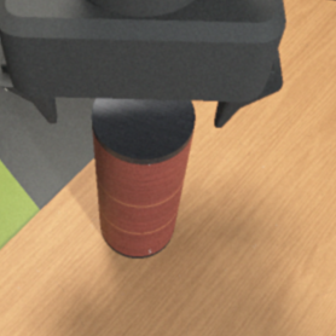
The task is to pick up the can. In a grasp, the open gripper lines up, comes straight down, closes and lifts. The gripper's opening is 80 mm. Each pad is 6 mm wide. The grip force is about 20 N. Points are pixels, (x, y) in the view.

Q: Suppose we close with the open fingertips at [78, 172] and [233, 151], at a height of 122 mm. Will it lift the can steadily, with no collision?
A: No
